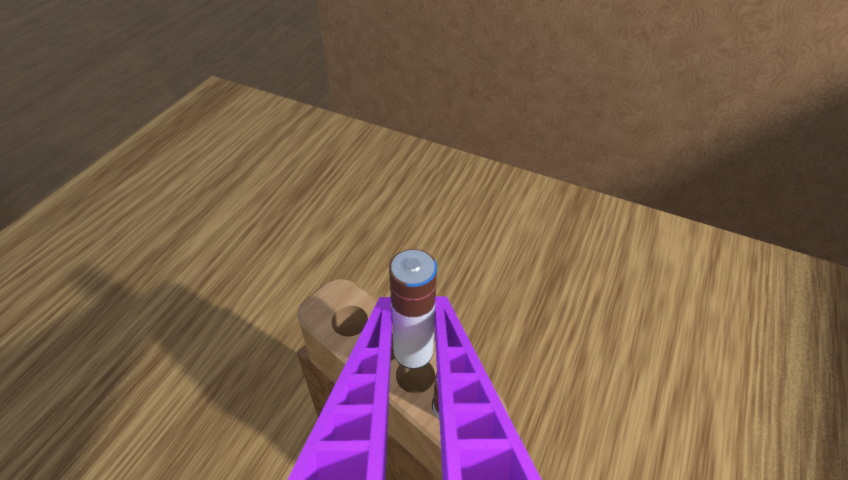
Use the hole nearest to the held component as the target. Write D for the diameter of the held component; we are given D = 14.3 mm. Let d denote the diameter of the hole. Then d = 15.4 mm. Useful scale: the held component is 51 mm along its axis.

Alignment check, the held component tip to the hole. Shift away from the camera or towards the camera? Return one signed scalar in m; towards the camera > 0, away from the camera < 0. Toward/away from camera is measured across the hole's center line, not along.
0.0001

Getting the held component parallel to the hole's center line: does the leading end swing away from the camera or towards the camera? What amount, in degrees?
0°

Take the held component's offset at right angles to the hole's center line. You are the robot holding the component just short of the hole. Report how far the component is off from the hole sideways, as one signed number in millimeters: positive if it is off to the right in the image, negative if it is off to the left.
-0.7 mm

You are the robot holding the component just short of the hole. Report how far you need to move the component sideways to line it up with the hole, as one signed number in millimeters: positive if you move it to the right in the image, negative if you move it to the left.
+0.7 mm
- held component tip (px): (413, 352)
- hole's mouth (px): (415, 374)
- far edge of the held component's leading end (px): (413, 335)
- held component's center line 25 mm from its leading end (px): (413, 313)
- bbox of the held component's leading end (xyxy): [394, 335, 432, 369]
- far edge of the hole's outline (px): (415, 357)
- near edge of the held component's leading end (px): (413, 369)
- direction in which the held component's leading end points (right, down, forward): [-0.01, 0.66, 0.75]
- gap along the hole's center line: 0.0174 m
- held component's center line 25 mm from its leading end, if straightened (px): (413, 313)
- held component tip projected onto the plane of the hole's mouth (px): (413, 374)
